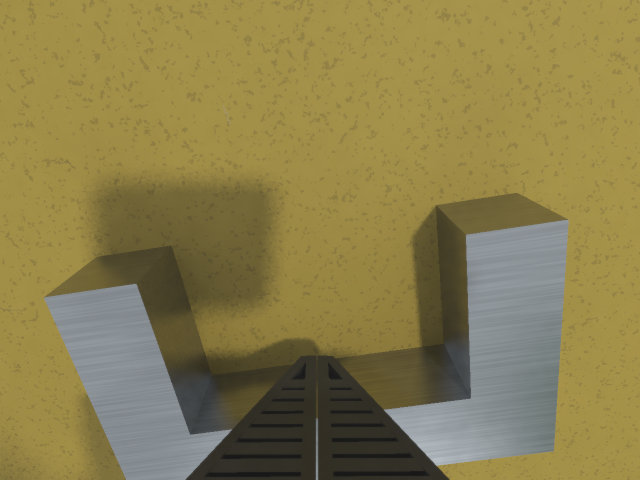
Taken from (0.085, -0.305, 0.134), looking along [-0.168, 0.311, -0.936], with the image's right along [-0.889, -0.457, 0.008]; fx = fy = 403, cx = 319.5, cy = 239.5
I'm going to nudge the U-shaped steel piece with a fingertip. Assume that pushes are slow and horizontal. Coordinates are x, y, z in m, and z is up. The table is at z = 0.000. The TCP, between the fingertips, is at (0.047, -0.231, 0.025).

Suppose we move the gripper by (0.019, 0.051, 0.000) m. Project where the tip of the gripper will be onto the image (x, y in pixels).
(204, 447)

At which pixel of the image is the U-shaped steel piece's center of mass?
(325, 375)

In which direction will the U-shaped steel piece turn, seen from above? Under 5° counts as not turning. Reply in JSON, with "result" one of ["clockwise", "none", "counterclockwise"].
{"result": "counterclockwise"}
